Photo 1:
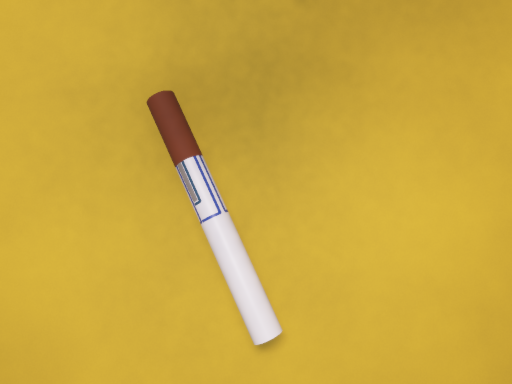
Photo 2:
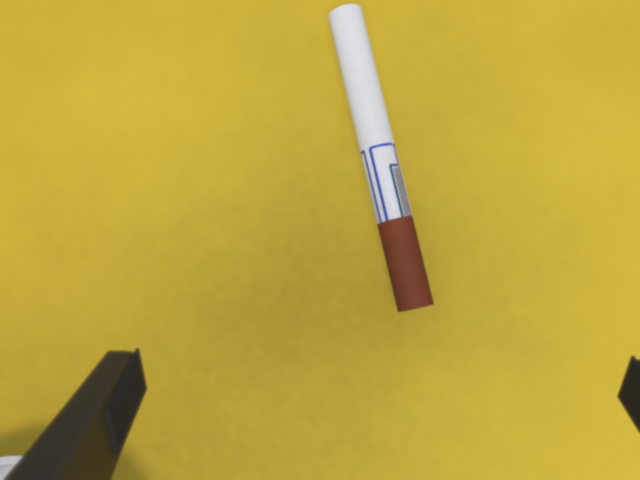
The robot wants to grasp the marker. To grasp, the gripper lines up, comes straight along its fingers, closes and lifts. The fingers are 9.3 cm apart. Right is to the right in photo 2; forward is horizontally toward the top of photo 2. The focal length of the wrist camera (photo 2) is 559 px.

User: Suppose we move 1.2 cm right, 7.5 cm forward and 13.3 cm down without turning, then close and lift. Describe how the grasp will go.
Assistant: It's held firmly, and lifts cleanly.
